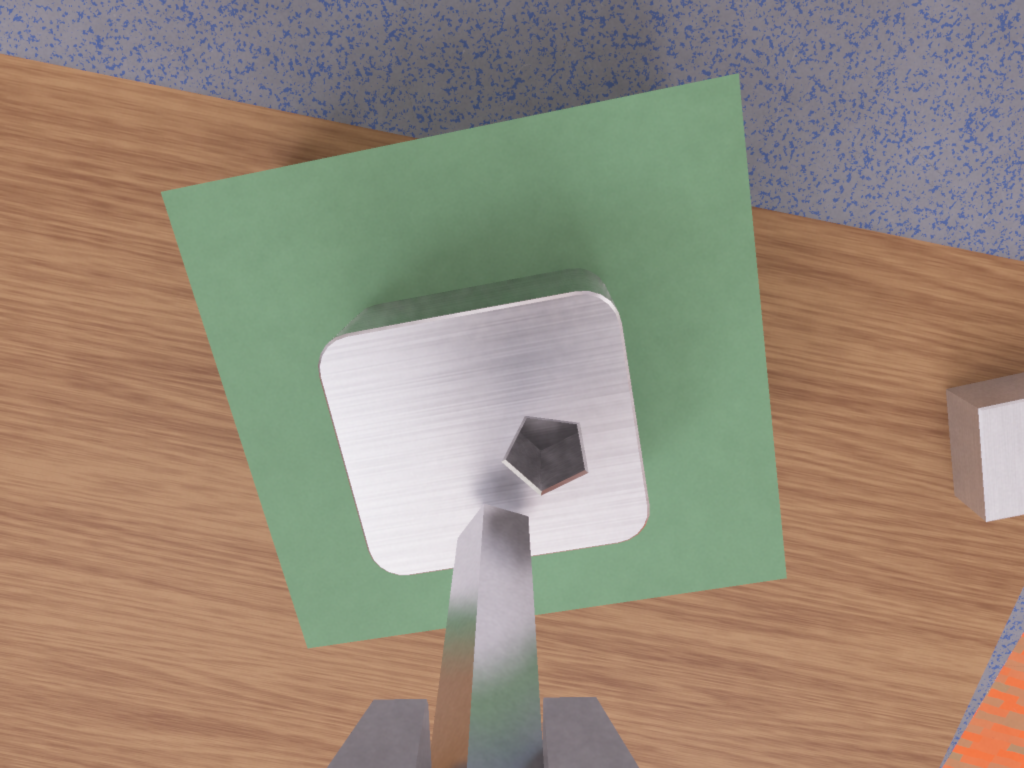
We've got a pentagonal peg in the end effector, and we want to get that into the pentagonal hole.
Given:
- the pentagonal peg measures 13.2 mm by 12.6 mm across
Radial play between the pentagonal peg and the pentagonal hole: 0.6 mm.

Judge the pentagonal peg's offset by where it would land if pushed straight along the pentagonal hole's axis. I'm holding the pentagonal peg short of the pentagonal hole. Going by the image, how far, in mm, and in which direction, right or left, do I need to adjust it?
8.4 mm, right
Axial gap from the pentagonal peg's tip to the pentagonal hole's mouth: 7.7 mm
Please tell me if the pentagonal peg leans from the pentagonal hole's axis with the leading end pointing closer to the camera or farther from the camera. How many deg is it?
Farther, 1°
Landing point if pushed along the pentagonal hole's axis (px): (499, 515)
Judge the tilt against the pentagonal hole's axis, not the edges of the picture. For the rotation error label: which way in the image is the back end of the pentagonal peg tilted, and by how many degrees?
Right, 2°
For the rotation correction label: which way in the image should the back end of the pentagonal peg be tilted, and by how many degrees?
Left, 2°
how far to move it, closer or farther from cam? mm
closer, 12.8 mm
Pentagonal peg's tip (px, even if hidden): (496, 535)
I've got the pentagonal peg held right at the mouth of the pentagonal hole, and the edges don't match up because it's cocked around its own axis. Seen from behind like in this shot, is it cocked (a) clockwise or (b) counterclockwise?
a
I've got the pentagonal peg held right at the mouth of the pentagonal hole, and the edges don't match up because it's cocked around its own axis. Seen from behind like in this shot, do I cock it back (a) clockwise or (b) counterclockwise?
b
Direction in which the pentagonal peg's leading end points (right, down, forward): [-0.01, -0.29, 0.96]
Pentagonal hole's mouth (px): (547, 454)
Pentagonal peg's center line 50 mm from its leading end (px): (491, 750)
